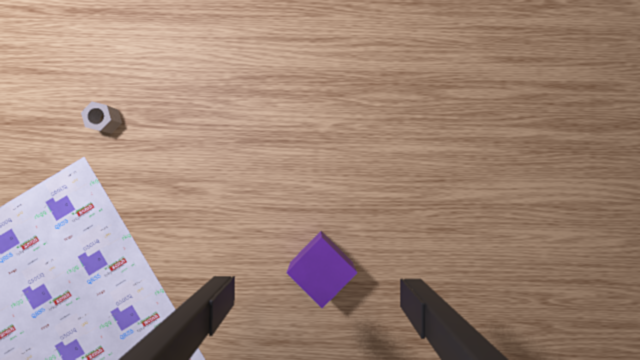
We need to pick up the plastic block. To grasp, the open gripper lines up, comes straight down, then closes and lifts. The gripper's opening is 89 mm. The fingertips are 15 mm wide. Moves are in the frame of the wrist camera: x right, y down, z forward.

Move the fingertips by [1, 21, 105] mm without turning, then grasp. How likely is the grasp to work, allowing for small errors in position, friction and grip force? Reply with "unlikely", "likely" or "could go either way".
likely

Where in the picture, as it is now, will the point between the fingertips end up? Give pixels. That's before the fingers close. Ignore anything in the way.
[319, 262]

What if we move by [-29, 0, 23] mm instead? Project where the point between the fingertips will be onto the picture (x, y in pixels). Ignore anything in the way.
[272, 274]

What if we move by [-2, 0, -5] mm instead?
[313, 295]

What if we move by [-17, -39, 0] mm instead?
[285, 219]

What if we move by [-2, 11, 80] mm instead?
[315, 261]

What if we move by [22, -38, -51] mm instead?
[383, 245]

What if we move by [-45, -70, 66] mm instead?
[262, 167]

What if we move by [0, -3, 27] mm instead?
[318, 268]
